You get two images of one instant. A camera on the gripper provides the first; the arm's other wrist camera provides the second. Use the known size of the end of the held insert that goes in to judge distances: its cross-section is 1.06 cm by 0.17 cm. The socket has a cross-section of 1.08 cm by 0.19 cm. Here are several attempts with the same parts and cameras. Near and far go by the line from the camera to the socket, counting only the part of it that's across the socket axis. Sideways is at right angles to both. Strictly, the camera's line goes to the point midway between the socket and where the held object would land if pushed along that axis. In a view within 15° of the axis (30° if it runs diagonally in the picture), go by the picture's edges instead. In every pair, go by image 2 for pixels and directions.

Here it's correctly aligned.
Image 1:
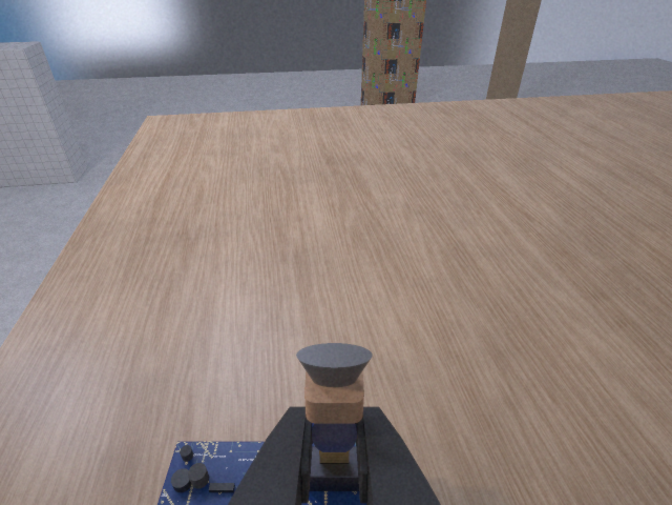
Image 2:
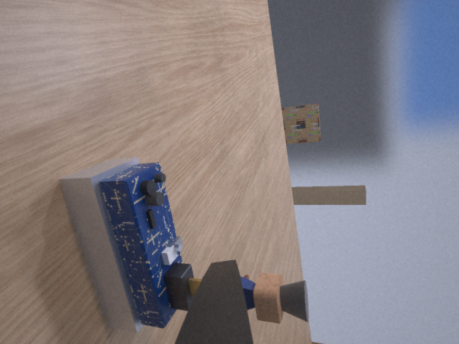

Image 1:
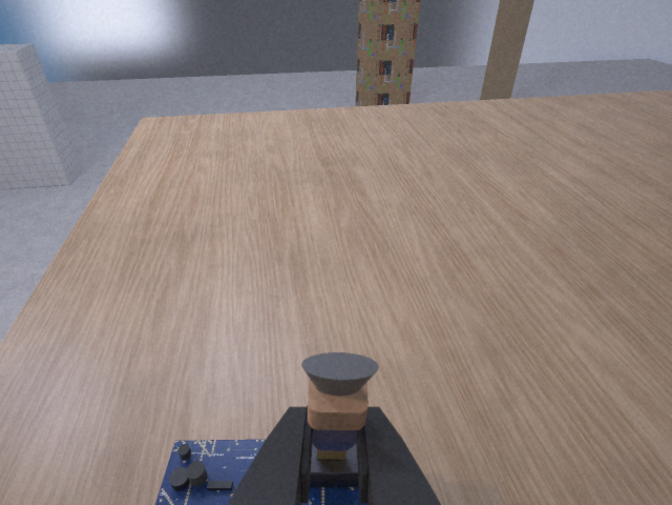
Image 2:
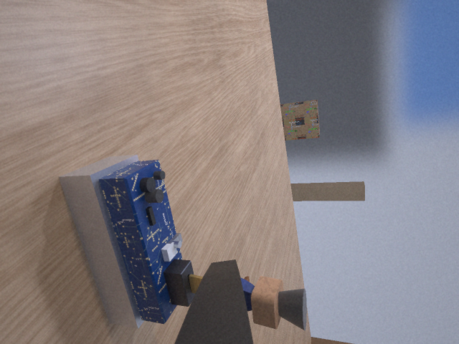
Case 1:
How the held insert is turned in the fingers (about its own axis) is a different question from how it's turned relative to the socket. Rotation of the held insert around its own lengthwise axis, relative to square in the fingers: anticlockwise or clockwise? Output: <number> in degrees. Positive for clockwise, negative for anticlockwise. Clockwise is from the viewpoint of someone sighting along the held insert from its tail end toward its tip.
0

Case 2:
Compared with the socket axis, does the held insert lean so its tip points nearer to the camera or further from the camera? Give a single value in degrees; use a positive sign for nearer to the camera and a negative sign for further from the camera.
-2

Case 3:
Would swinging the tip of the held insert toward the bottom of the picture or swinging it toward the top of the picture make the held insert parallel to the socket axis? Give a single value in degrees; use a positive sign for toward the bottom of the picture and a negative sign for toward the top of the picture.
5

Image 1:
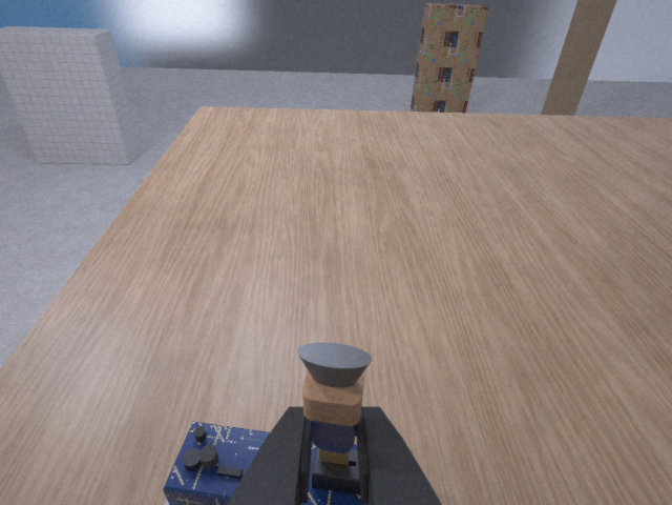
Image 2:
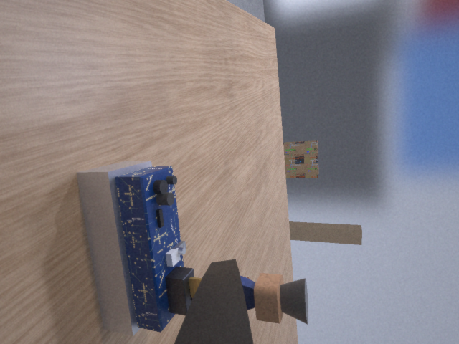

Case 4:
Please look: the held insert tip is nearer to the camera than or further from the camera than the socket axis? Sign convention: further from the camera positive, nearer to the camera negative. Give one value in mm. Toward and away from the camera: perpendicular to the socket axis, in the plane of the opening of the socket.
-1.7

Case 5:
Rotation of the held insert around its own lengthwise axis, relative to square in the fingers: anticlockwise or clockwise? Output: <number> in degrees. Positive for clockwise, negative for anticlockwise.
9

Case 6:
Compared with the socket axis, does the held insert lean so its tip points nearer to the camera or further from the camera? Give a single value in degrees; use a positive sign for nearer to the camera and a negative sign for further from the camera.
-1

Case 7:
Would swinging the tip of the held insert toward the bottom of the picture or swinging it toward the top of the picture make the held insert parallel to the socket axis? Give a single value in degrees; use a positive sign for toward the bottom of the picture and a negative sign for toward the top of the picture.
-1
